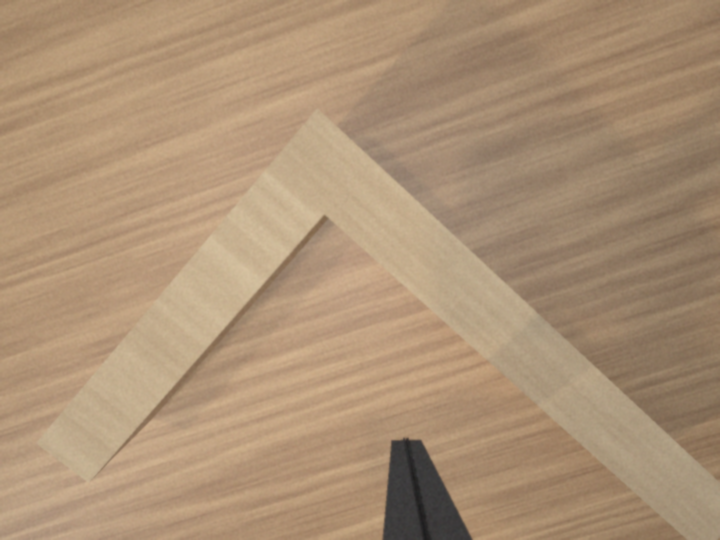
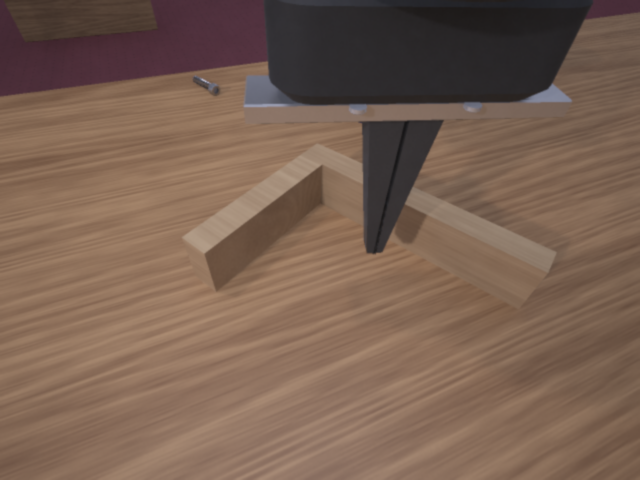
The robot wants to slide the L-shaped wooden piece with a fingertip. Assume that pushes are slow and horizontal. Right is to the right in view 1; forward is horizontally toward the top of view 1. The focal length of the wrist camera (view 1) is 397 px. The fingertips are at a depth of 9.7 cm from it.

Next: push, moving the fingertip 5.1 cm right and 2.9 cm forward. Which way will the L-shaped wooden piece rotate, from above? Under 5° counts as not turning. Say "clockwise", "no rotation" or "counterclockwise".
counterclockwise

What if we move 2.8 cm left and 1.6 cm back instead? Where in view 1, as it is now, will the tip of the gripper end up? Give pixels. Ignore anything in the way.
(294, 510)

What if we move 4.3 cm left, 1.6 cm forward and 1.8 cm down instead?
(246, 362)

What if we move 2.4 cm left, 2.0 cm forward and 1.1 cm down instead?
(310, 358)

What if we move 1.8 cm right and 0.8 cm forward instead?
(480, 421)

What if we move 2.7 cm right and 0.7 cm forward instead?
(517, 425)
